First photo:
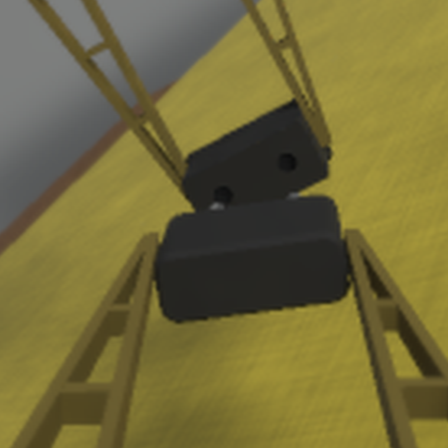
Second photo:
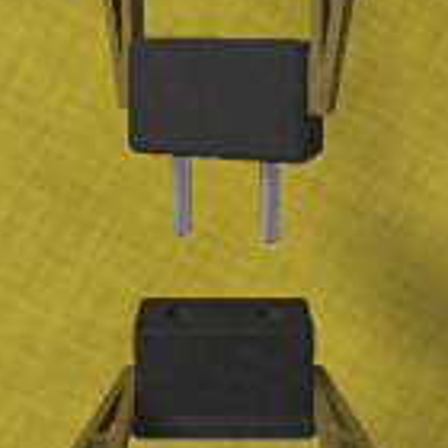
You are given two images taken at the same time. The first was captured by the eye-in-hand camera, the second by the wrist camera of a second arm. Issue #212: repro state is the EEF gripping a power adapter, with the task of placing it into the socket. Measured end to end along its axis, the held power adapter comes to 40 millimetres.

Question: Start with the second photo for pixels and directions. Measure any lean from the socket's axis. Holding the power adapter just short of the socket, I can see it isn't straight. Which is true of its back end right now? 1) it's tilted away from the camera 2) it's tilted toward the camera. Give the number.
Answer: 1
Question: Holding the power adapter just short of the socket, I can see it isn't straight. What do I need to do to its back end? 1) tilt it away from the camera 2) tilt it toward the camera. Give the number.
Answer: 2
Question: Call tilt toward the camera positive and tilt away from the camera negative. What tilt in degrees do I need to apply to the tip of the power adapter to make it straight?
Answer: -3°
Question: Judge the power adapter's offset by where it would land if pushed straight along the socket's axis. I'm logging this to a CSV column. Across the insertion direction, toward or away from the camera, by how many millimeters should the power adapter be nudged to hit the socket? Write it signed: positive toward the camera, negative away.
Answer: 2
